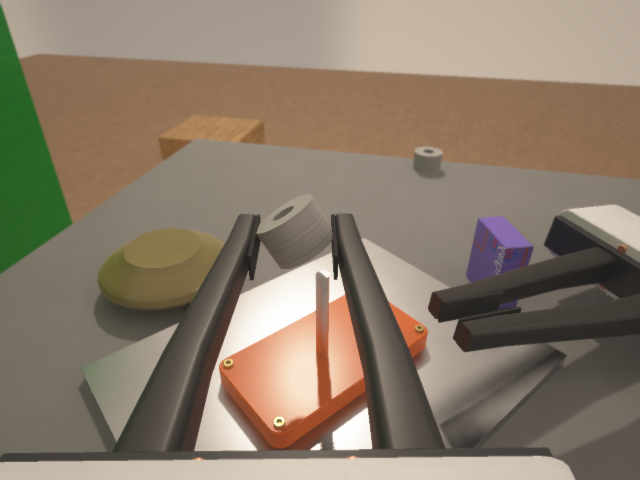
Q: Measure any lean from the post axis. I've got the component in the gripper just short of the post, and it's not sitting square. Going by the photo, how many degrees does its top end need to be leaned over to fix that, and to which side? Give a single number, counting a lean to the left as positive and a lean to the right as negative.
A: -31.1°

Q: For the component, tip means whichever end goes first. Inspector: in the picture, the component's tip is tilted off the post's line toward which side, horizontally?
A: Right

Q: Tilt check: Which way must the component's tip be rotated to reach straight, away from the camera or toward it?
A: The tip must be rotated 10.6° away from the camera.

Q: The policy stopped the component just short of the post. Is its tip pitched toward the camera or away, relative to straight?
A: Its tip is pitched toward the camera.

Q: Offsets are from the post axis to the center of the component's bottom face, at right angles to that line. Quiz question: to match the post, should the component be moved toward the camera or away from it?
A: Toward it

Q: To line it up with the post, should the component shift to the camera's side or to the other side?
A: the camera's side

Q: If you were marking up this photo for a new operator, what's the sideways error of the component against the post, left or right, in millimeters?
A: Left, 7 mm
